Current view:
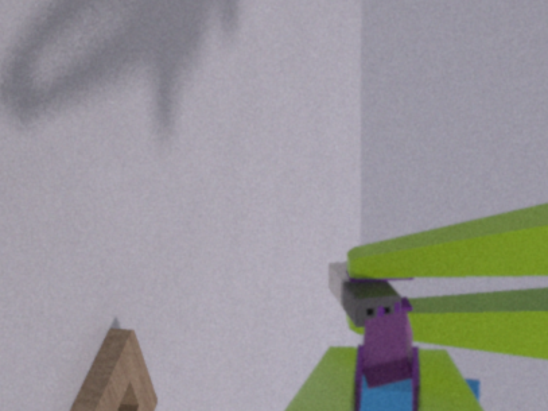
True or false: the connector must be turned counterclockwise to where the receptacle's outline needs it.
False

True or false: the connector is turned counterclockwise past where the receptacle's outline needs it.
True

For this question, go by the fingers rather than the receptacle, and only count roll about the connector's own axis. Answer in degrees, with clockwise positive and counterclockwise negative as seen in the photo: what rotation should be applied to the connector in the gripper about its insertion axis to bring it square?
+17°

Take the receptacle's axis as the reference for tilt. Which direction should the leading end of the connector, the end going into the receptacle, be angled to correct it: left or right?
left

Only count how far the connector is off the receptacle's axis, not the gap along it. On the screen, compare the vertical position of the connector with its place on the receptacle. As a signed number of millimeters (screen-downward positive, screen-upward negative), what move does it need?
+4.1 mm
